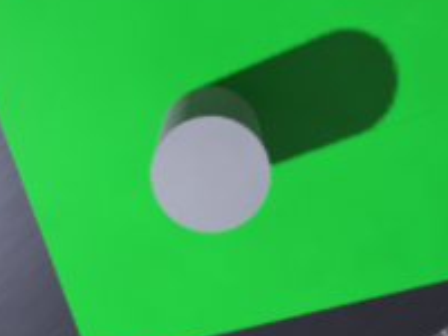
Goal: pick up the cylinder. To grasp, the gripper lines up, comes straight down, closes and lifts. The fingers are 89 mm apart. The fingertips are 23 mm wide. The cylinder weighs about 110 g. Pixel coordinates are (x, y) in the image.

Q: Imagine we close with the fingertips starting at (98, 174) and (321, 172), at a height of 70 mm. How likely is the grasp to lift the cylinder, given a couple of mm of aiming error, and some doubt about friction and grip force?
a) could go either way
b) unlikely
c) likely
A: a
